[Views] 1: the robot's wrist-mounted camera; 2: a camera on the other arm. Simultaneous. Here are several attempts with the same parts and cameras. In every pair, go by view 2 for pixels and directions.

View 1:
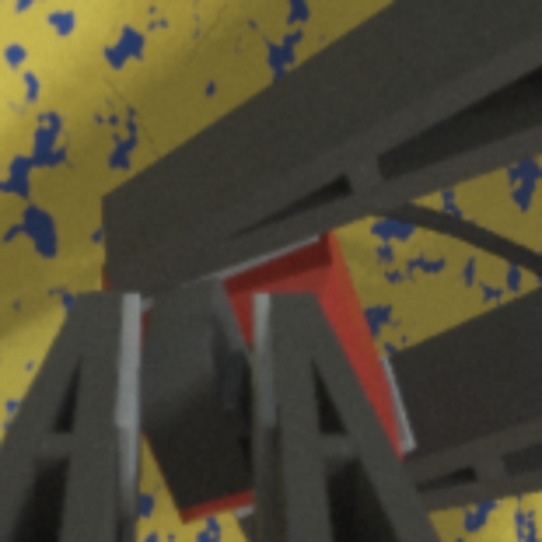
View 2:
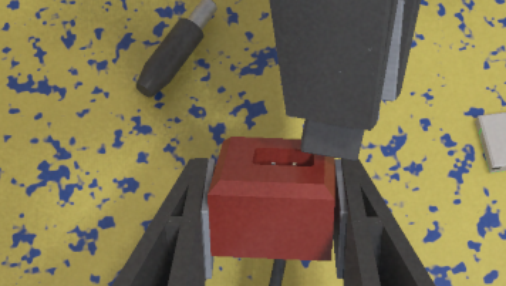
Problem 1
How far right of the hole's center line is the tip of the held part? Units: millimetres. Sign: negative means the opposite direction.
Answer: +8.9
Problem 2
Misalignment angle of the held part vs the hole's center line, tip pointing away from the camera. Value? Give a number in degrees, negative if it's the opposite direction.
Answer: -2
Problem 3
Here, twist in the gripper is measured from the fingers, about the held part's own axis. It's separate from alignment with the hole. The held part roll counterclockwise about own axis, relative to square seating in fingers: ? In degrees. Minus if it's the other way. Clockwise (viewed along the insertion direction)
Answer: +21
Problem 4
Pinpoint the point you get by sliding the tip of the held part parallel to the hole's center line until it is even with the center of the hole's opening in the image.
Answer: (328, 157)

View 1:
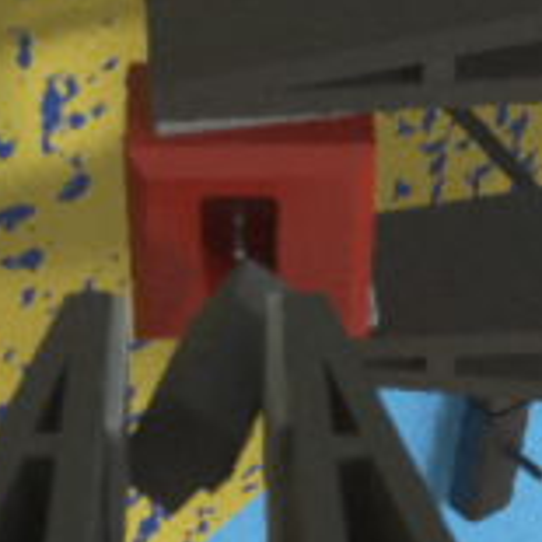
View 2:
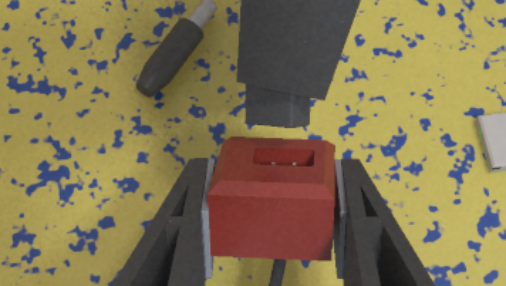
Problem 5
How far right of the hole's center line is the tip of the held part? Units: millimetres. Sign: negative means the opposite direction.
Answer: -1.4
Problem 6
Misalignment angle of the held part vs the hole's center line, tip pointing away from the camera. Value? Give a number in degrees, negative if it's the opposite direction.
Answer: -18
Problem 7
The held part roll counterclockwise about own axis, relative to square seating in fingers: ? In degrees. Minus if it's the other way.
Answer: -30
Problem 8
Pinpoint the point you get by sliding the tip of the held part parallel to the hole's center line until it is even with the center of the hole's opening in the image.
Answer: (277, 157)
